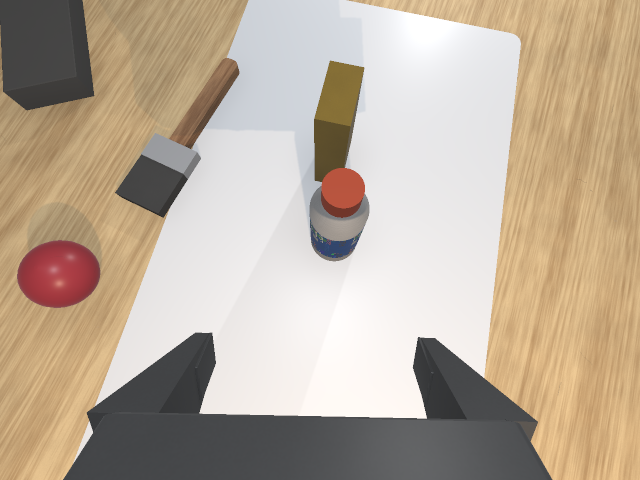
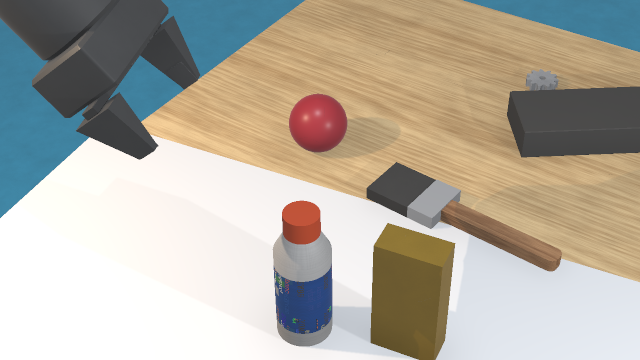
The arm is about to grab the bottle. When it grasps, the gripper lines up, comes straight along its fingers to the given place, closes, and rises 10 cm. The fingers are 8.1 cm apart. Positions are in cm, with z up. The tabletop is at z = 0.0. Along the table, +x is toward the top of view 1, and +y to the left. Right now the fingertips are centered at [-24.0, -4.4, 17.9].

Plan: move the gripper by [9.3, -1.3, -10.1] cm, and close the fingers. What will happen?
It's held firmly, and lifts cleanly.
